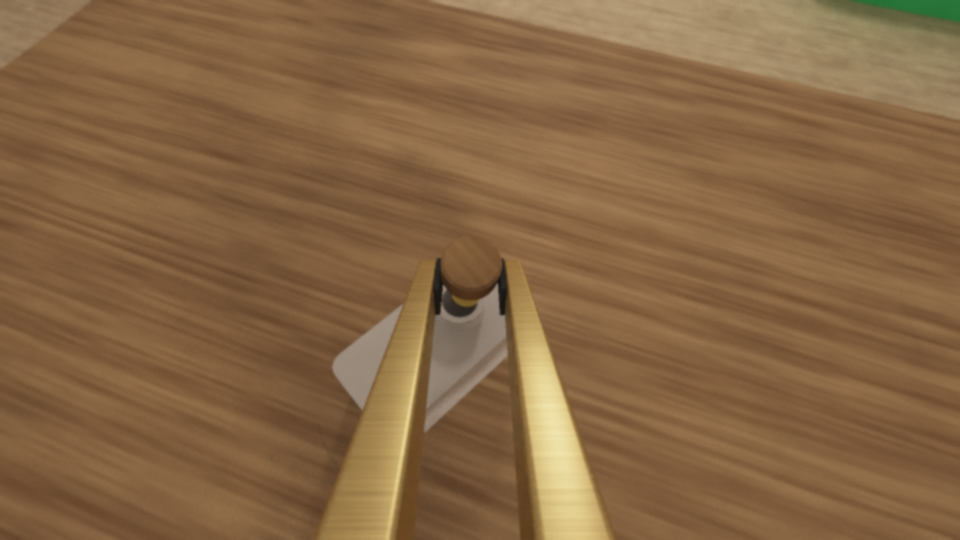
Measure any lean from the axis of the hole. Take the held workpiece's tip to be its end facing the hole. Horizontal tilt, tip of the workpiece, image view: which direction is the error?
Left
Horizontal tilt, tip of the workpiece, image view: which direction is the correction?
Right
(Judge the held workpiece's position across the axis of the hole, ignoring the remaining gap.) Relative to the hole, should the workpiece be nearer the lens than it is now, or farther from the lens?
Farther
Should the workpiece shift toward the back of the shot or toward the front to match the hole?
Toward the back
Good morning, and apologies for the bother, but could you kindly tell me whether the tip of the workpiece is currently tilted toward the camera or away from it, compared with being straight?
Away
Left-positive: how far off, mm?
-3 mm
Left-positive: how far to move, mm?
3 mm
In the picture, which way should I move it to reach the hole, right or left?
left
